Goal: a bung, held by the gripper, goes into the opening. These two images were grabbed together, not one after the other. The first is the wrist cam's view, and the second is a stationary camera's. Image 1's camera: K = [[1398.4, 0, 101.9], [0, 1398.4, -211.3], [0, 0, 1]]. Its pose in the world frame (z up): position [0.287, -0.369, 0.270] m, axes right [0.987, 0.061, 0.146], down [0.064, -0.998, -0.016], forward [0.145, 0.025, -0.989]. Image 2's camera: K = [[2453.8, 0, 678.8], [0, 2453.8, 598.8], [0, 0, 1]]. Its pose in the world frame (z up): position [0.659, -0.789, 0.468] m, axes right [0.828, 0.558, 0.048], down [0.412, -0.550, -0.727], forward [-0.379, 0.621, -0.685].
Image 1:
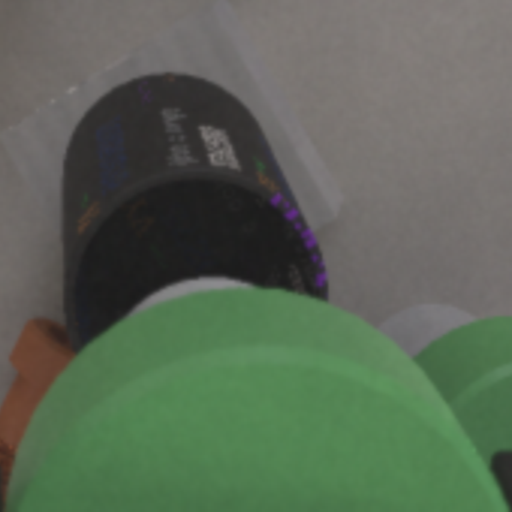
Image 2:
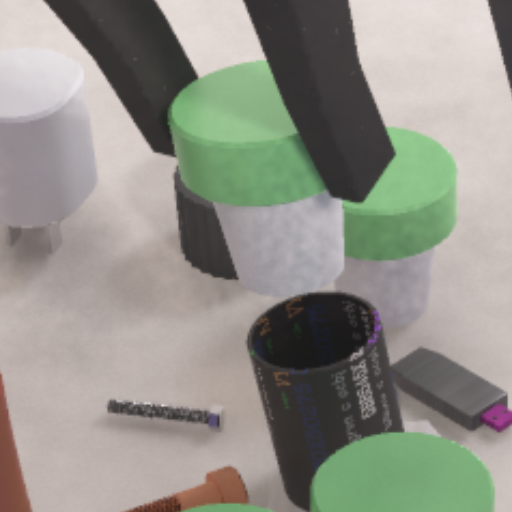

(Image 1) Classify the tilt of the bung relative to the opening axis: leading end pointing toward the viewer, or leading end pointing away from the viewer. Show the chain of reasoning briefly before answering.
Leading end at [211, 395]
20 mm back along its center line: [231, 478]
If it were straight, that would be at [234, 495]
The difference has a component of 17.0 px toward the viewer
At about 10.06 px/mm, that's 17.0 / 10.06 = 1.7 mm
Its tail end leans asin(1.7 / 20) = 5° that way, so its leading end points away from the viewer
Answer: Away

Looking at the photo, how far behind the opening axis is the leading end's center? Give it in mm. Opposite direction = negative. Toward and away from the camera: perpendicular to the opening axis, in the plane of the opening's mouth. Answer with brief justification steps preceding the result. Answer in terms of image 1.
Image 1: leading end at [211, 395], opening at [196, 299]
Image 2: leading end at [291, 268], opening at [313, 330]
Let g be the gap along the axis, d the offset away from image 1's camera, and s the offset to the right in image 1
s ≈ -0.7 mm
In image 1 it looks 10.0 mm out along the axis: 0.4 g + 0.92 d = 10.0
In image 2 it looks 15.6 mm out along the axis: 0.81 g - 0.5 d - 0.3 s = 15.6
Solving: g = 20.3 mm, d = 2.1 mm
Answer: 2.1

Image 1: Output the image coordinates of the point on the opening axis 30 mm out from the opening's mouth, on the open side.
[224, 420]

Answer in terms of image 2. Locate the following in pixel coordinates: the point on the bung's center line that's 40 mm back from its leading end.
[264, 118]

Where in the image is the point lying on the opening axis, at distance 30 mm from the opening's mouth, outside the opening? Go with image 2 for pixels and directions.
[289, 230]

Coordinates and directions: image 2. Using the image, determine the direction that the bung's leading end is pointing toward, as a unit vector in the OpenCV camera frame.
[0.06, 0.78, 0.63]

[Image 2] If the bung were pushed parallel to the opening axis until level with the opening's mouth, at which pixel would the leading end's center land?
[307, 335]

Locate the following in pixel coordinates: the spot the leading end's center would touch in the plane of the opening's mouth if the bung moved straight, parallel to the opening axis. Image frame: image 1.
[194, 316]
